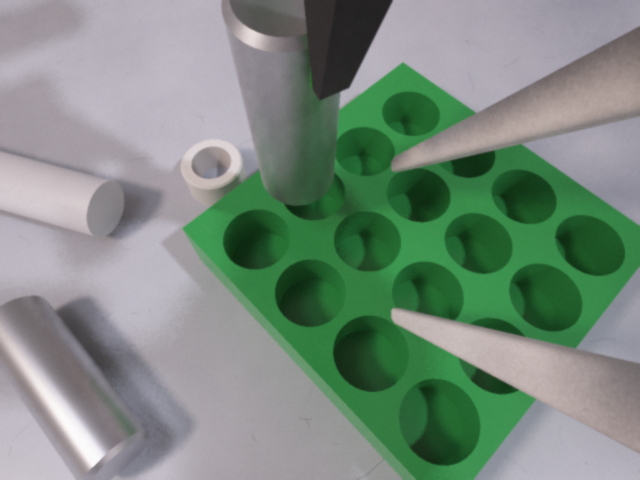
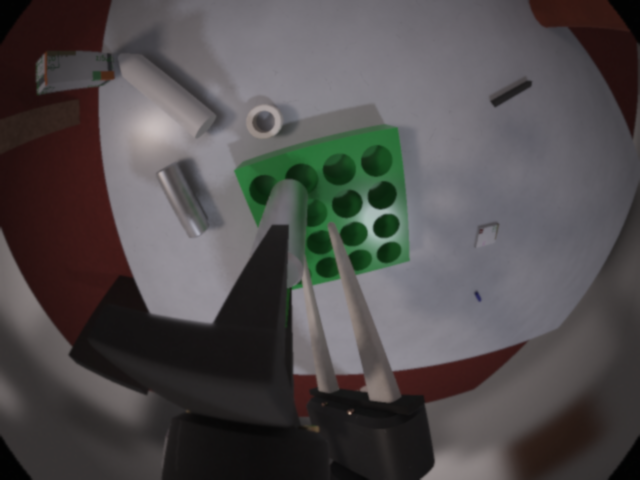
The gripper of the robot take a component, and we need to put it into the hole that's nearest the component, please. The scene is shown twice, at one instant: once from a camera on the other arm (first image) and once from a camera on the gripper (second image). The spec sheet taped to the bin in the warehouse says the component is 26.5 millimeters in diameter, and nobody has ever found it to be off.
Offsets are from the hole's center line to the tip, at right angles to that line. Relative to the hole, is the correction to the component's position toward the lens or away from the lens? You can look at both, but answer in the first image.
Away from the lens
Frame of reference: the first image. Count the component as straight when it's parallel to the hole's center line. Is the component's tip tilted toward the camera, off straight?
No.
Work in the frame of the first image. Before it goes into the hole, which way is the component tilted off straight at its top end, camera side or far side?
Camera side
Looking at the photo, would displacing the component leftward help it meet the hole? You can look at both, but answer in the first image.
No
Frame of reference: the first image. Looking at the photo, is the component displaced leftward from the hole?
Yes
